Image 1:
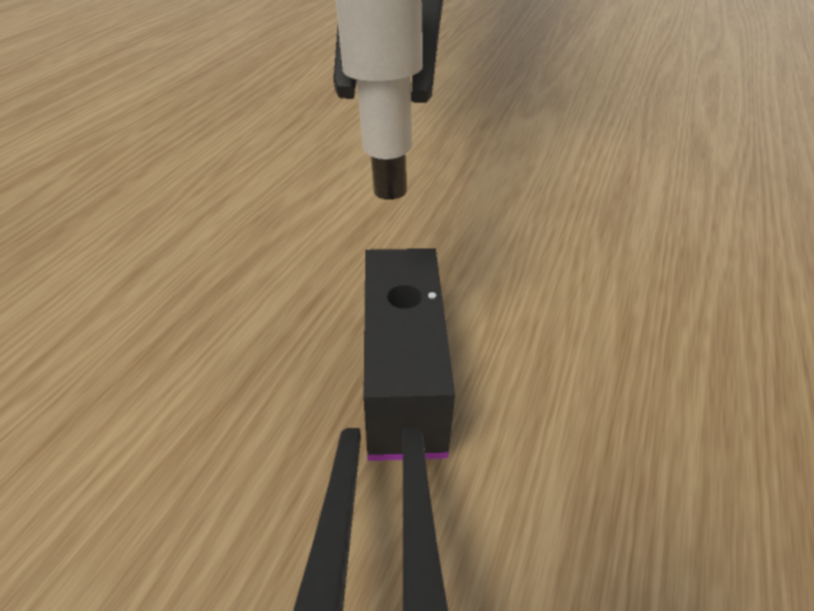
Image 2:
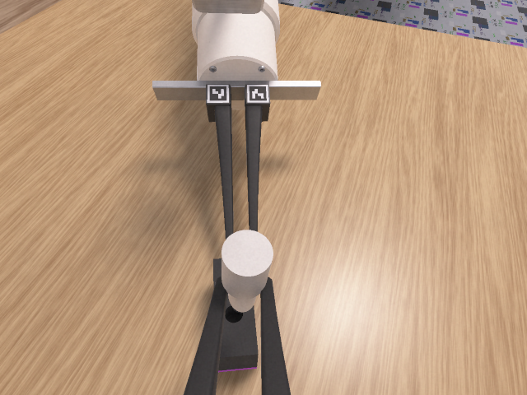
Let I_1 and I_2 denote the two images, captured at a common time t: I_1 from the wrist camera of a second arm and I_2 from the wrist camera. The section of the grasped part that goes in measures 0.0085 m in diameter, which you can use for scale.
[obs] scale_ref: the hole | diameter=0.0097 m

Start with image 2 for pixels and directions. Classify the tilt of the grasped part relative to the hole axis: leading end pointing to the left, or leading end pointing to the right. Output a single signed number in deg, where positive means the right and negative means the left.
-3
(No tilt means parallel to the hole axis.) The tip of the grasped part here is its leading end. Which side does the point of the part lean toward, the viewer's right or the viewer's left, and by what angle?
The viewer's left, 3°
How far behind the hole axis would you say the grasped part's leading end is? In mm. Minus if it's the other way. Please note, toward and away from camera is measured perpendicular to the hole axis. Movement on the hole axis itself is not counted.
-7.1
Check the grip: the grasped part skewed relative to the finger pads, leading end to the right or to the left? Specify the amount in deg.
Left, 4°
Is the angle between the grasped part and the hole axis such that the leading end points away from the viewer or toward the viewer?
Away
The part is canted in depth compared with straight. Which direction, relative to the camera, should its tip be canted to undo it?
Toward the camera
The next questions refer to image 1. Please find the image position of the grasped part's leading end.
[390, 192]
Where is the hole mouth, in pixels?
[404, 296]
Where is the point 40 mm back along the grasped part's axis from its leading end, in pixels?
[379, 18]
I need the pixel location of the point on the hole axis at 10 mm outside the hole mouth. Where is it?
[404, 268]
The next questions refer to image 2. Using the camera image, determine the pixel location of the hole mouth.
[233, 313]
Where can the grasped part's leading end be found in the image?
[240, 303]
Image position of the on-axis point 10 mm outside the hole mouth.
[233, 306]
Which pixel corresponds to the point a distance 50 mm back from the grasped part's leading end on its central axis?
[247, 254]
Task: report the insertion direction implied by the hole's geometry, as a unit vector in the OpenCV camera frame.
[-0.03, 0.63, 0.78]
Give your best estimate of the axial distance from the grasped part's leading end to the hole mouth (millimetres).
29.1 mm
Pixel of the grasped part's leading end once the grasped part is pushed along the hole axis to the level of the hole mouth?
[241, 326]
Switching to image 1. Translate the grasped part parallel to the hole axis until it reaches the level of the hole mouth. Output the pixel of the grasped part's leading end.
[391, 280]
